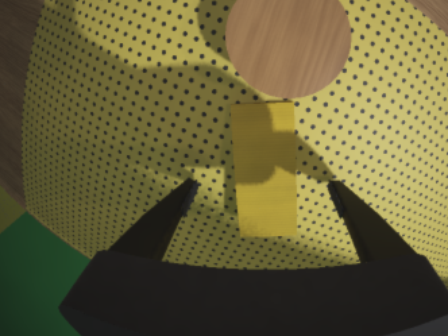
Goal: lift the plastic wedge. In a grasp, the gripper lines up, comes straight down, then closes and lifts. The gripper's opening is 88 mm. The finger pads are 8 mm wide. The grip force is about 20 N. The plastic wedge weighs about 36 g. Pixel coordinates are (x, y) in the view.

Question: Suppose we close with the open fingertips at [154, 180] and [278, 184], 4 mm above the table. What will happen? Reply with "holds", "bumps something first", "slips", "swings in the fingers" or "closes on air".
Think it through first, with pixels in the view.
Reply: Way in: a finger hits the plastic wedge at [279, 198].
Answer: bumps something first
